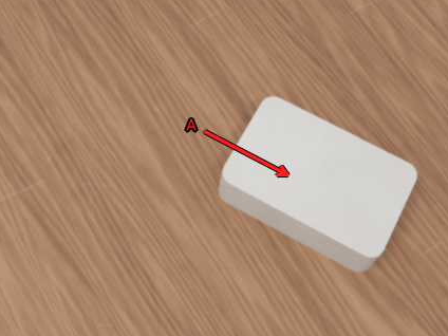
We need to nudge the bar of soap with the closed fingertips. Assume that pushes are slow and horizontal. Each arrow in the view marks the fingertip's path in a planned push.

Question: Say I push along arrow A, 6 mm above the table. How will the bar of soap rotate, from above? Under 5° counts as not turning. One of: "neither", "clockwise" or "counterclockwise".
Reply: neither
